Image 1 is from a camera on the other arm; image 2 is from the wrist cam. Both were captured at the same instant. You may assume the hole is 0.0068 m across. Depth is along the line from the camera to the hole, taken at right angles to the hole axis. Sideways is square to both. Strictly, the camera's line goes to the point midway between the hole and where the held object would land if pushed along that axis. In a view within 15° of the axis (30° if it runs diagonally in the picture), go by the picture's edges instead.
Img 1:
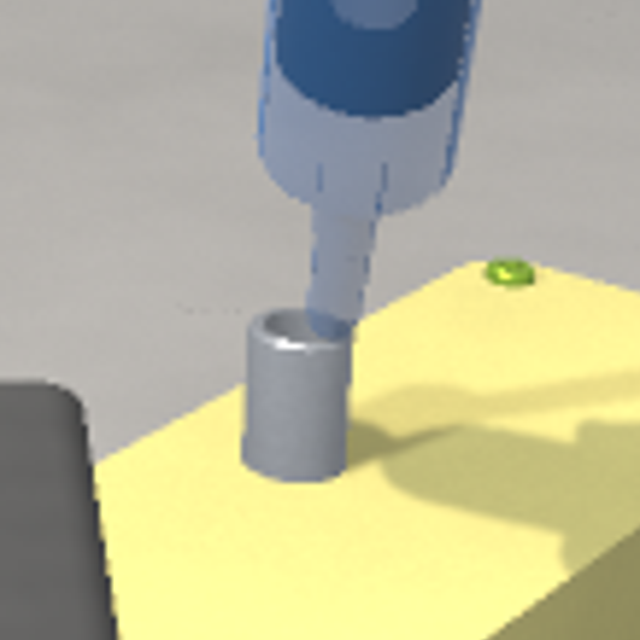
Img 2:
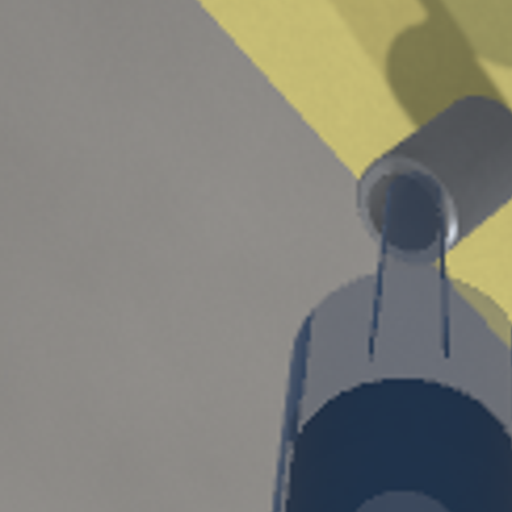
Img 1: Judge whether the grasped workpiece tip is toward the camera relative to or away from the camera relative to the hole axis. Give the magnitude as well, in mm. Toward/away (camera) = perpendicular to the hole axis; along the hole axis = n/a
Toward, 1.5 mm
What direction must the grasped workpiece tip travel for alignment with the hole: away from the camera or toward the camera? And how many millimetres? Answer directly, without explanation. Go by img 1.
Away, 1.5 mm
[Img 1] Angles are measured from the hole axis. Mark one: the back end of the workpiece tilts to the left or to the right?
right
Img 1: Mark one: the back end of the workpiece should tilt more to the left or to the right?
left
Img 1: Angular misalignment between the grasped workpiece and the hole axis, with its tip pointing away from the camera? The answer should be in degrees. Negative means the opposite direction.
29
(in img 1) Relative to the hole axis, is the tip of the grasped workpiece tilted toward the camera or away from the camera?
Away
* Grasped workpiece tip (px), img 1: [333, 320]
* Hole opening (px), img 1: [301, 325]
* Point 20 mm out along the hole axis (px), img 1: [313, 120]
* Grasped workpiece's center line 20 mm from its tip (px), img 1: [351, 177]
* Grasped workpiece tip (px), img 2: [414, 196]
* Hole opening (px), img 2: [403, 213]
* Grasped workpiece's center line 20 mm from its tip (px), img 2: [409, 336]
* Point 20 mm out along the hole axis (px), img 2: [263, 322]
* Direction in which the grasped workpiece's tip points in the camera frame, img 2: [0.02, -0.67, 0.75]
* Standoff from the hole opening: 1.4 mm
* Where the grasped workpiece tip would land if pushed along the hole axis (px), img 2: [423, 189]
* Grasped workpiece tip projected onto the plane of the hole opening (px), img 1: [332, 334]
